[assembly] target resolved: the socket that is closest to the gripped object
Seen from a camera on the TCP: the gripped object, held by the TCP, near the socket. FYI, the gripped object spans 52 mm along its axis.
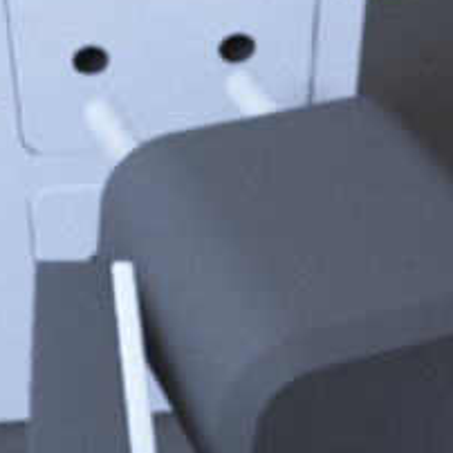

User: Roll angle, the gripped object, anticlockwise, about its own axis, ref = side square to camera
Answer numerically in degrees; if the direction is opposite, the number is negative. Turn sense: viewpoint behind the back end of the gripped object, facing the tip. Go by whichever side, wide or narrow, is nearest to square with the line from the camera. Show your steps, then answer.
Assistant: Across its tip, its midline runs from (84, 111) to (254, 79)
Square to the camera, that would run from (95, 148) to (247, 40)
So it's rolled about 33° clockwise
Answer: -33
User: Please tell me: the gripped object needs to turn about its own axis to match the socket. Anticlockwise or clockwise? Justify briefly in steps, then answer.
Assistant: Across its tip, its midline runs from (84, 111) to (254, 79)
Matched to the socket, that would run from (84, 119) to (255, 71)
So it's rolled about 6° clockwise
Answer: Anticlockwise
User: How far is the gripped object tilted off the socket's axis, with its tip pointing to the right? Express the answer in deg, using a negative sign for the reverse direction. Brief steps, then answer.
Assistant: Tip at (170, 95)
50 mm back along its center line: (388, 392)
If it were straight, that would be at (232, 418)
The difference has a component of 160.7 px to the right
At about 10.84 px/mm, that's 160.7 / 10.84 = 14.8 mm
Its back end leans asin(14.8 / 50) = 17° that way, so its tip points to the left
Answer: -17
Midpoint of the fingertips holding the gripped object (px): (315, 302)
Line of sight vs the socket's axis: 36 degrees
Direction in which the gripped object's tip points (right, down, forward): [-0.29, -0.58, 0.76]
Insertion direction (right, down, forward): [0.01, -0.62, 0.78]
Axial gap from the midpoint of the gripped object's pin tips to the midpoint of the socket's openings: 8.3 mm
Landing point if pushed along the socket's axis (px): (163, 56)
